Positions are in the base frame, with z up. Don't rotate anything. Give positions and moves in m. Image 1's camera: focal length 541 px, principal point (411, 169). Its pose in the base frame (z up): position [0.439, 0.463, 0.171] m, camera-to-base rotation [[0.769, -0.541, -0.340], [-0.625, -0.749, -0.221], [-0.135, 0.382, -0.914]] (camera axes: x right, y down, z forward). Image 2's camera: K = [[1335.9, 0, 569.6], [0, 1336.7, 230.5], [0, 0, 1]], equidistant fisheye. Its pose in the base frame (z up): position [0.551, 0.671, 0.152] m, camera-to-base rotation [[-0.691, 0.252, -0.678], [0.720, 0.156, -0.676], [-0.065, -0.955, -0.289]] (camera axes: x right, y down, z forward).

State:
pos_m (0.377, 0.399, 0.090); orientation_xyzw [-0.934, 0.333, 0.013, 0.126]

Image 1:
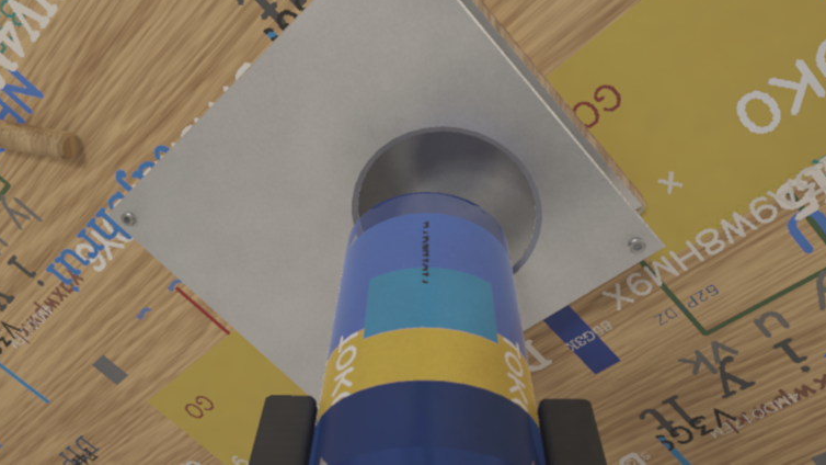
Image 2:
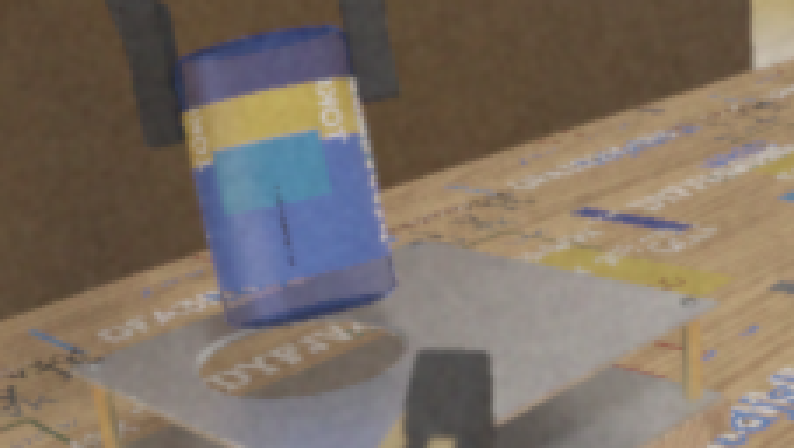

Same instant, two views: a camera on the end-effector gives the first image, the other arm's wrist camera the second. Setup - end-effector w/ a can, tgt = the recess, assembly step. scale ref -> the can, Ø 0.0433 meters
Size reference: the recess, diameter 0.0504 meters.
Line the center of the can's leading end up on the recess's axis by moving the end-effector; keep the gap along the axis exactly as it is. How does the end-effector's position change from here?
(0.007, 0.002, 0.000)

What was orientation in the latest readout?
[-0.934, 0.333, 0.013, 0.126]
